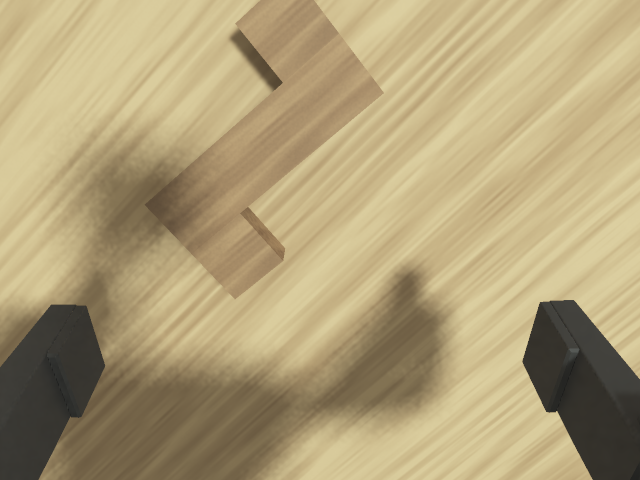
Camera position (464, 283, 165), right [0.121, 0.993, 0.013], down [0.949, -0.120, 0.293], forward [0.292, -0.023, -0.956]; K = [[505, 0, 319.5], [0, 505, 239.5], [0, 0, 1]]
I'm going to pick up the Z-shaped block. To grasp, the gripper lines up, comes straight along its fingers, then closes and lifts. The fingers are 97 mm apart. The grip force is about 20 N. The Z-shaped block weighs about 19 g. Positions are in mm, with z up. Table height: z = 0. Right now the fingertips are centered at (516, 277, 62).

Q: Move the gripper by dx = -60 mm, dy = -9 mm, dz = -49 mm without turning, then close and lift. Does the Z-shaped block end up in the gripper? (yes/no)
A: no

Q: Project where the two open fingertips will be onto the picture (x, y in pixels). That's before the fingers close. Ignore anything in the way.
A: (84, 67) and (428, 66)

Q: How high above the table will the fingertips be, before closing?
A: 14 mm

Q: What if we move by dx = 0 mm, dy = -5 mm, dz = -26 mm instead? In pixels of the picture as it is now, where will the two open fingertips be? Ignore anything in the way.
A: (116, 292) and (470, 289)

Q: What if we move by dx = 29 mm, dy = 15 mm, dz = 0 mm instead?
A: (187, 437) and (590, 432)
